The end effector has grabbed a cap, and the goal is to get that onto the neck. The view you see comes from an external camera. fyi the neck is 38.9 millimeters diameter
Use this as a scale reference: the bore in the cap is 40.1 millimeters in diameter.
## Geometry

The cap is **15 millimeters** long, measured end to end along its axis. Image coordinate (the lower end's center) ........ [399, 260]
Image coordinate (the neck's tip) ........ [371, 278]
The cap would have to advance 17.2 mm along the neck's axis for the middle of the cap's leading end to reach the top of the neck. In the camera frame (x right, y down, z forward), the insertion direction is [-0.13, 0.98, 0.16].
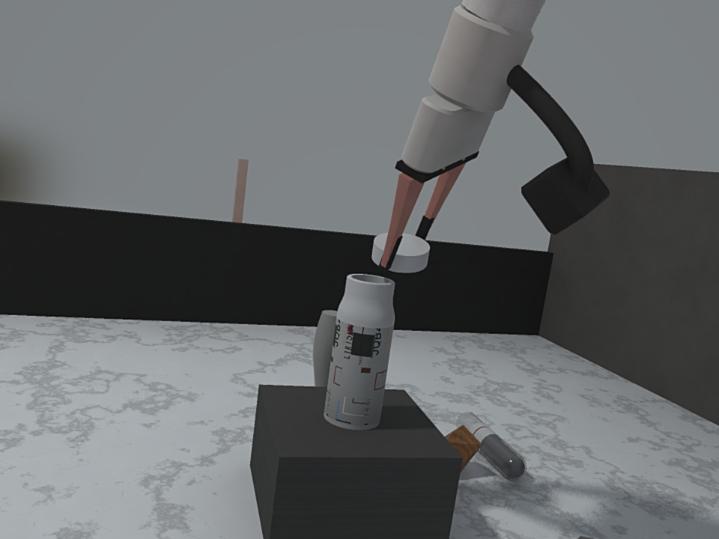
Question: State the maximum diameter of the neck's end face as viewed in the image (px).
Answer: 46

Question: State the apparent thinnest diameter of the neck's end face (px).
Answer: 8

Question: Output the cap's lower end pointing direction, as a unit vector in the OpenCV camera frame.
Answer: [-0.11, 0.89, 0.45]

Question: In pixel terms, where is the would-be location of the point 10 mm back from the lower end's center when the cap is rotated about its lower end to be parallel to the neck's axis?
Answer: [401, 248]

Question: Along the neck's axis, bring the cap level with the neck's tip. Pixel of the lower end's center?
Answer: [396, 281]

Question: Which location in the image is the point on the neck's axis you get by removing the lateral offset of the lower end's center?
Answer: [373, 257]

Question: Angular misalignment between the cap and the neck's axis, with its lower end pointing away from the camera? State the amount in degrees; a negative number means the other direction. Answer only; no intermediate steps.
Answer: 17

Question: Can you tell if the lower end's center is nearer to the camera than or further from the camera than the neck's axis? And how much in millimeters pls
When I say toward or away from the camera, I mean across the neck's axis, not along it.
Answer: Unclear from this view: probably between 2.0 mm further and 21.0 mm further. A closer look or another angle would help.
